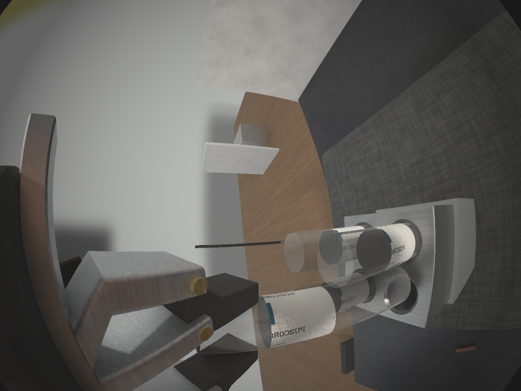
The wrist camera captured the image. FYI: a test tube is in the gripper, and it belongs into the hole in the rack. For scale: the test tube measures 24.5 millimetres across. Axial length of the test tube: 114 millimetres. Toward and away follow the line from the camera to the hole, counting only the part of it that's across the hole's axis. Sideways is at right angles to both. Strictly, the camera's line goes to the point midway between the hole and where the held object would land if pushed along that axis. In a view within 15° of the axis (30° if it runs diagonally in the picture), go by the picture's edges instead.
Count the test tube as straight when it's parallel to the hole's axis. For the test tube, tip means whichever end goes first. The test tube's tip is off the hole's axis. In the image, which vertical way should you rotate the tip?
Up
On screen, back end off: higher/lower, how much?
Higher, 4°
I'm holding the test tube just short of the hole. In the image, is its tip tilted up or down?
Down
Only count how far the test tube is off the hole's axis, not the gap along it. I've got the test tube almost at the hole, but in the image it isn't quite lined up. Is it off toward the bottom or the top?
top
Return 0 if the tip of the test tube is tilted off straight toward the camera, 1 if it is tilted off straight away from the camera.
0
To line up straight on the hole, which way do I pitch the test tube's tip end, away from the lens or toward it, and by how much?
Away from the lens, 5°
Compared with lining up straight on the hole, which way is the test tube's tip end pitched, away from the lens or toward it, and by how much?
Toward the lens, 5°
